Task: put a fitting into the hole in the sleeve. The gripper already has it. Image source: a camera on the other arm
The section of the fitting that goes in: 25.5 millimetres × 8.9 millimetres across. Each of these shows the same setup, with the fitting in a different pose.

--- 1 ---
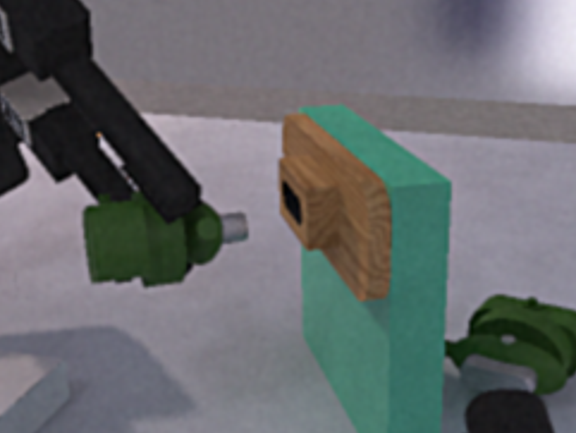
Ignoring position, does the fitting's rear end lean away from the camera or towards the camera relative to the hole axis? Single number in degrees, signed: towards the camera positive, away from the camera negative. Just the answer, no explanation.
3

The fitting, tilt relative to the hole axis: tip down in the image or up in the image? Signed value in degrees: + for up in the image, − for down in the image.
1
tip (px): [239, 227]
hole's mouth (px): [291, 202]
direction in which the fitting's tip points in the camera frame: [0.94, -0.12, 0.32]
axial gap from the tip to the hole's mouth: 17.1 mm

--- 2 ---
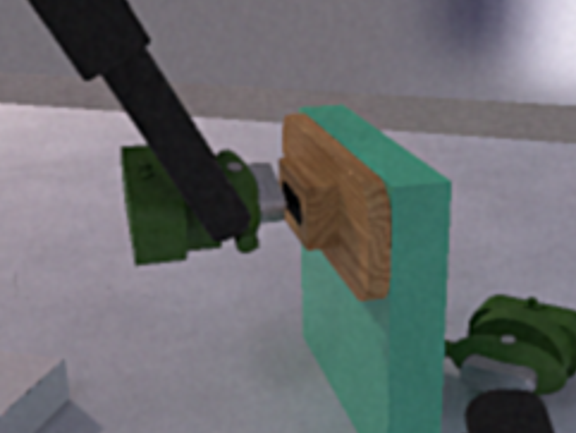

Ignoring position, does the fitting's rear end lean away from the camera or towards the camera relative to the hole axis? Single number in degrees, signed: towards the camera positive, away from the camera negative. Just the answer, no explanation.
0

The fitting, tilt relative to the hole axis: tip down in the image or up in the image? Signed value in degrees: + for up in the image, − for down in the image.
0
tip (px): [276, 190]
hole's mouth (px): [291, 202]
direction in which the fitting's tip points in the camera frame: [0.96, -0.10, 0.26]
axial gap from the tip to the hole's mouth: 4.7 mm

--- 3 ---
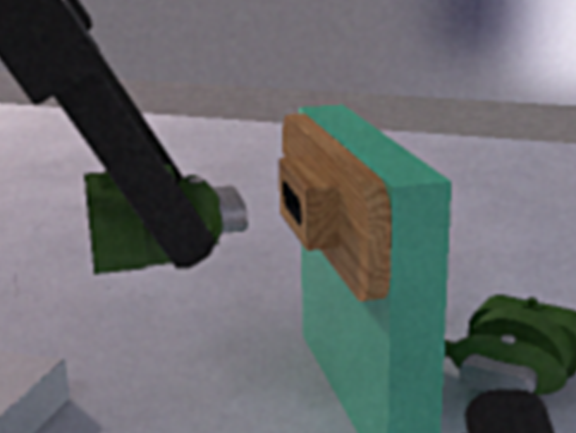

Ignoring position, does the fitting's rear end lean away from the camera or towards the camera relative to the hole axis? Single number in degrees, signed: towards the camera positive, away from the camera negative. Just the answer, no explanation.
0

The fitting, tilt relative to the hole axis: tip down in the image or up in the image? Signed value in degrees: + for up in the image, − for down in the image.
0
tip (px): [240, 207]
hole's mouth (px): [291, 202]
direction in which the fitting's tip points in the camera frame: [0.96, -0.10, 0.26]
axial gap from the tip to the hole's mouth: 16.4 mm

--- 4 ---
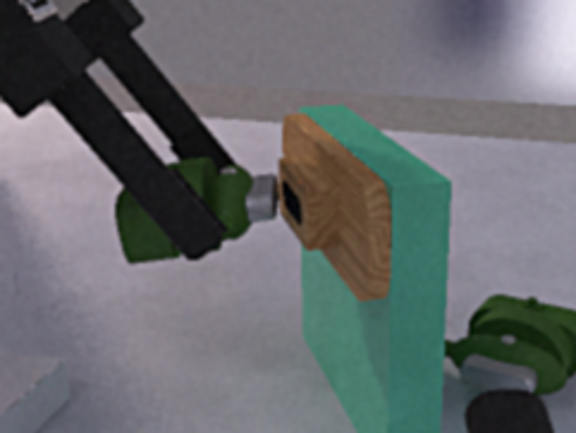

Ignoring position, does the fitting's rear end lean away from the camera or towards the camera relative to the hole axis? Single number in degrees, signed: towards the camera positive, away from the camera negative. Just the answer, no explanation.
-18

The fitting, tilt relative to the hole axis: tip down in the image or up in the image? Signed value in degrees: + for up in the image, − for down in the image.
2
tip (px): [275, 195]
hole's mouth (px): [291, 202]
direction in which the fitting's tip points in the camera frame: [0.99, -0.13, -0.05]
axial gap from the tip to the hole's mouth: 4.4 mm

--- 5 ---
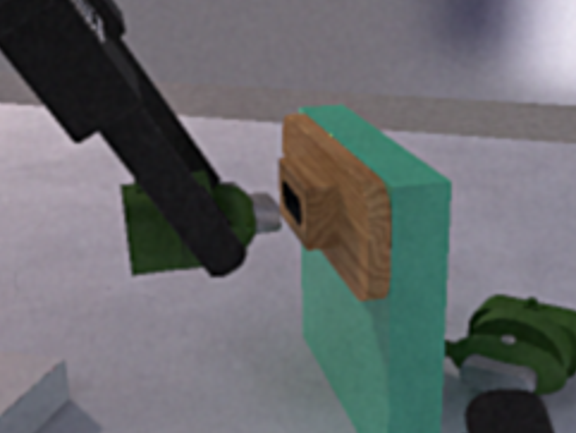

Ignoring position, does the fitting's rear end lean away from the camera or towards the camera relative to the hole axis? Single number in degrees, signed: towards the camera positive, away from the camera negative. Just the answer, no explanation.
-2

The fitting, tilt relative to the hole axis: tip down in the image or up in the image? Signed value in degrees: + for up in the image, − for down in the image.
1
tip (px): [273, 210]
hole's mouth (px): [291, 202]
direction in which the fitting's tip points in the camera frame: [0.97, -0.12, 0.23]
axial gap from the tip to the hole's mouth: 5.9 mm

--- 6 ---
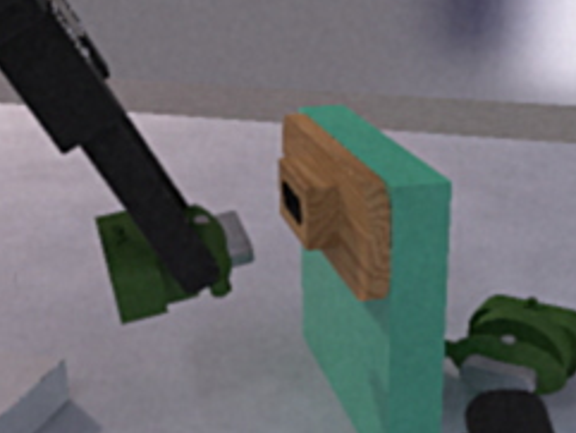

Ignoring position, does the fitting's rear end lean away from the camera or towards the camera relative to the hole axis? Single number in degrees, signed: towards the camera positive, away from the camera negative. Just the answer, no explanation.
0

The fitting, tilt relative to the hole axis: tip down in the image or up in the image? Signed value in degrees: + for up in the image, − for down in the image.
8
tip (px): [244, 235]
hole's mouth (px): [291, 202]
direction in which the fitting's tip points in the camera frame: [0.94, -0.24, 0.25]
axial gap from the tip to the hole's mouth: 12.6 mm

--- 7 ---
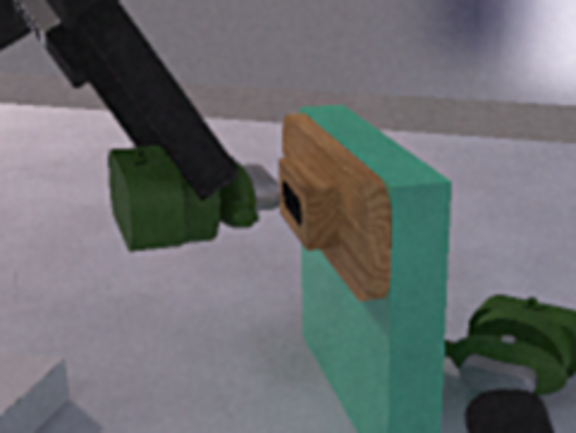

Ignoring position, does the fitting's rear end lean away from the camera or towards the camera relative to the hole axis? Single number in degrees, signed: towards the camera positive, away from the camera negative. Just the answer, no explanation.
5

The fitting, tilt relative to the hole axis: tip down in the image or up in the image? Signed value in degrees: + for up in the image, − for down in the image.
0
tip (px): [268, 185]
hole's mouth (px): [291, 202]
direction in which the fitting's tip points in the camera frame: [0.93, -0.10, 0.35]
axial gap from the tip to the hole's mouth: 7.3 mm

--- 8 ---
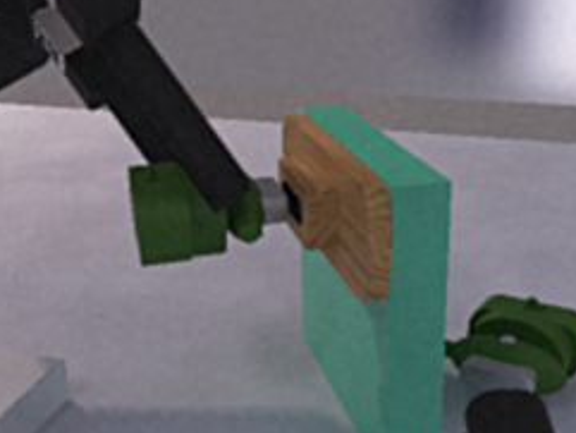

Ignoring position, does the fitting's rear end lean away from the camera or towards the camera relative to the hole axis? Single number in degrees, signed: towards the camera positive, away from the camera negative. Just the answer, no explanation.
-1

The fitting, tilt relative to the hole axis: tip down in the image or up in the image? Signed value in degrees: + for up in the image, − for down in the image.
1
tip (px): [280, 198]
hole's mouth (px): [291, 202]
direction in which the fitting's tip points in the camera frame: [0.96, -0.12, 0.25]
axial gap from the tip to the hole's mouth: 2.8 mm
